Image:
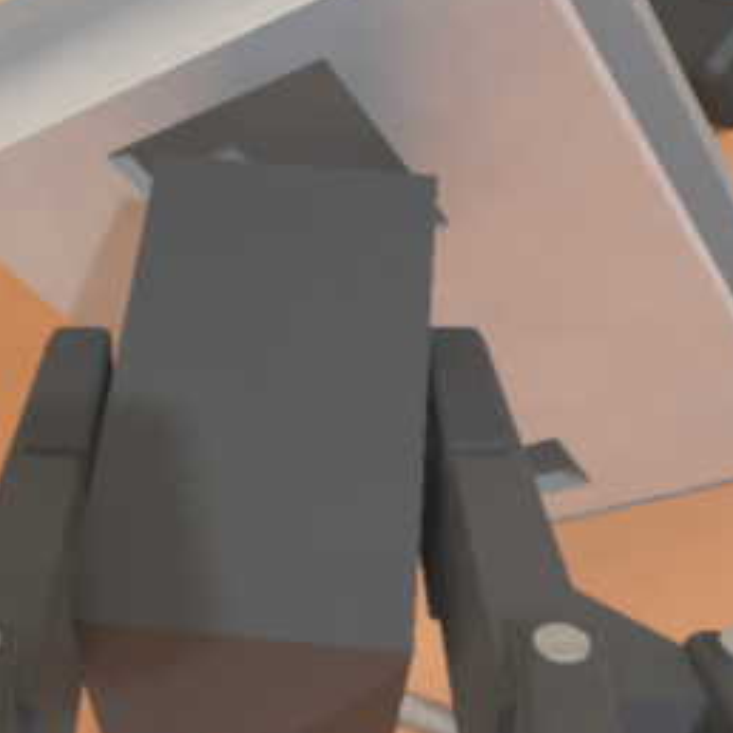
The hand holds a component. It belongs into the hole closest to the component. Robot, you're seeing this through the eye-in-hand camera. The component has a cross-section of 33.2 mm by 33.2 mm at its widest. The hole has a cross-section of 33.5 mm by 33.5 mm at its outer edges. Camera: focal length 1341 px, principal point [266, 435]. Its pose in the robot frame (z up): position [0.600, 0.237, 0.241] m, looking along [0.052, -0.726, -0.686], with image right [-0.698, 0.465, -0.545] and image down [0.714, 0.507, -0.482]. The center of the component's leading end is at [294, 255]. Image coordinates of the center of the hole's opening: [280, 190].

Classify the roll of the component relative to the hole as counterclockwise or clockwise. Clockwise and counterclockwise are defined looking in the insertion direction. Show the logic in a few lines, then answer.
Across its leading end, its midline runs from [166, 245] to [424, 265]
Matched to the hole, that would run from [190, 290] to [409, 216]
So it's rolled about 33° clockwise
So: Clockwise

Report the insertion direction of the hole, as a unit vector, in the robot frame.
[-0.62, -0.79, 0.00]

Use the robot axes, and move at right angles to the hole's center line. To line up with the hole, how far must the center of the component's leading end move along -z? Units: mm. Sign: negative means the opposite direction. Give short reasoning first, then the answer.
Move right ≈ -2.5 mm, along [-0.64, 0.51, -0.58]
Move to the far side ≈ 0.4 mm, along [0.45, -0.36, -0.82]
z: -2.5 × -0.58 + 0.4 × -0.82 = 1.1 mm
So: -1.1

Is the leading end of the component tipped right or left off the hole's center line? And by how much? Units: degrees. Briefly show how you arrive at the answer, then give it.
Leading end at [294, 255]
50 mm back along its center line: [251, 610]
If it were straight, that would be at [269, 610]
The difference has a component of 17.5 px left
At about 9.22 px/mm, that's 17.5 / 9.22 = 1.9 mm
Its back end leans asin(1.9 / 50) = 2° that way, so its leading end points right
So: 2° right

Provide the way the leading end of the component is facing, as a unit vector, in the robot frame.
[-0.65, -0.76, -0.01]

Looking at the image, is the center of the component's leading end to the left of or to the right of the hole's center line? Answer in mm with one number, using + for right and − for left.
2.5

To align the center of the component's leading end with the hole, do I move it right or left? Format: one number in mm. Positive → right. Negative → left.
-2.5
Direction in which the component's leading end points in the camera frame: [0.10, -0.84, 0.53]
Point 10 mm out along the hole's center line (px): [276, 248]
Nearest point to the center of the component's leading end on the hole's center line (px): [275, 256]
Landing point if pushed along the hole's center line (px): [299, 190]
